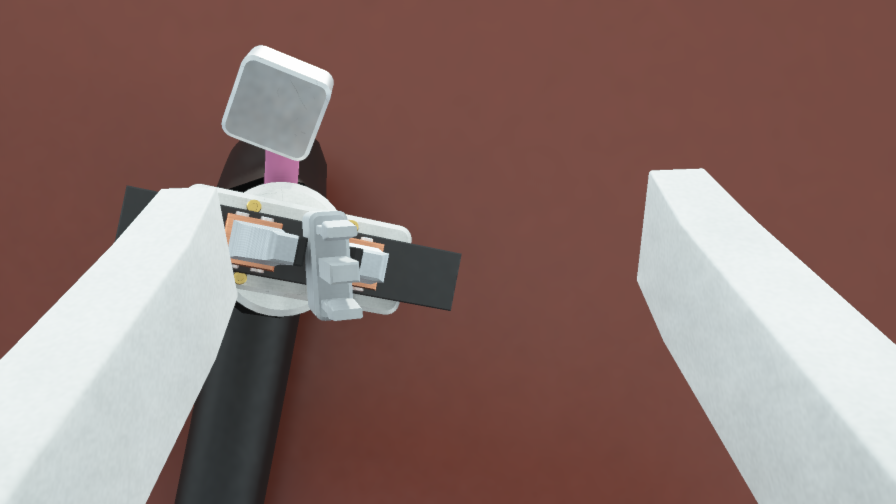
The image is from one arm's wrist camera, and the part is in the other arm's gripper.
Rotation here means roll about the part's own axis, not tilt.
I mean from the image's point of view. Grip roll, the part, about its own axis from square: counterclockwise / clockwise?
Counterclockwise
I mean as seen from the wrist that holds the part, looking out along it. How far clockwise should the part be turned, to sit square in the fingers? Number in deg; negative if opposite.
-16
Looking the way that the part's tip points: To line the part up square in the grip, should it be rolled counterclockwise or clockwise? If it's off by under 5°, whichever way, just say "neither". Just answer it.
Counterclockwise
